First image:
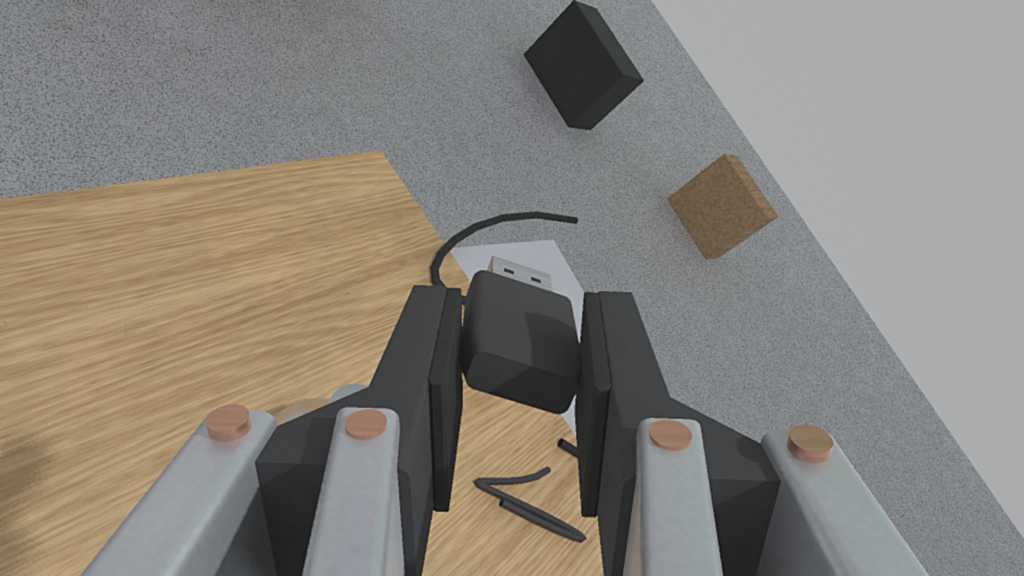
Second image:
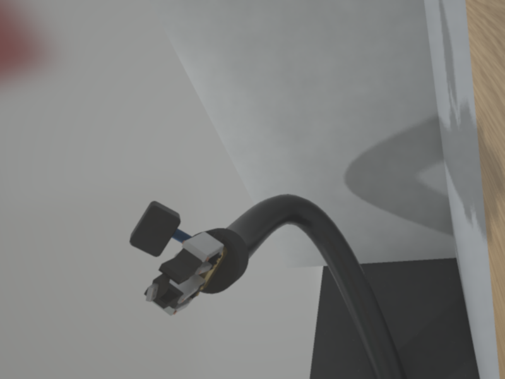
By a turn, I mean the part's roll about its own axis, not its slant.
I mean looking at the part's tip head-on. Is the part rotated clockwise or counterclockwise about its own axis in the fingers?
Counterclockwise
